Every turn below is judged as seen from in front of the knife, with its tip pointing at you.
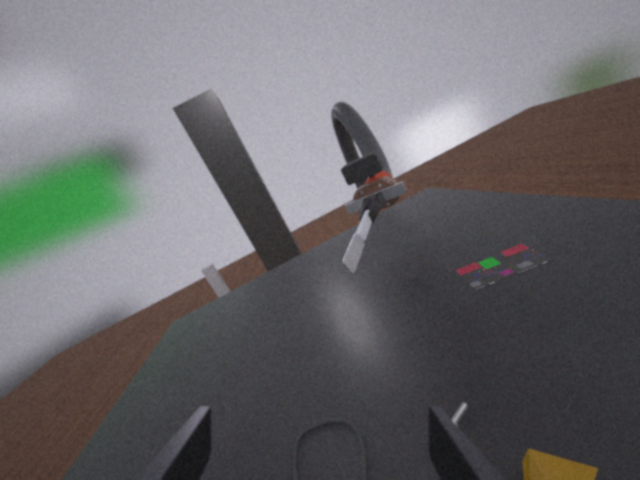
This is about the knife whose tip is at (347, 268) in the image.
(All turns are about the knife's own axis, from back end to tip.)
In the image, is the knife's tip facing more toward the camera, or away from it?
Toward
